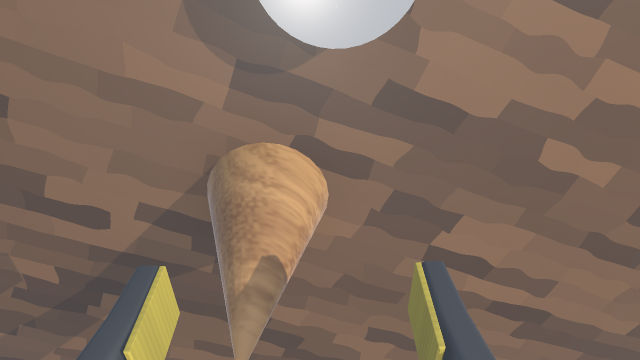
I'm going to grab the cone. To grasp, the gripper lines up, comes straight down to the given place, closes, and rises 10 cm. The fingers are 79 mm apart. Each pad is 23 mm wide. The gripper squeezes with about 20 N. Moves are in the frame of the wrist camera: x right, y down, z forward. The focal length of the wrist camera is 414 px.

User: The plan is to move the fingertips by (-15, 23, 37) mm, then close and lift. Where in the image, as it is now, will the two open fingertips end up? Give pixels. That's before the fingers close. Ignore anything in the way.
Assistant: (170, 319) and (357, 317)

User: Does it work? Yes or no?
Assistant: Yes
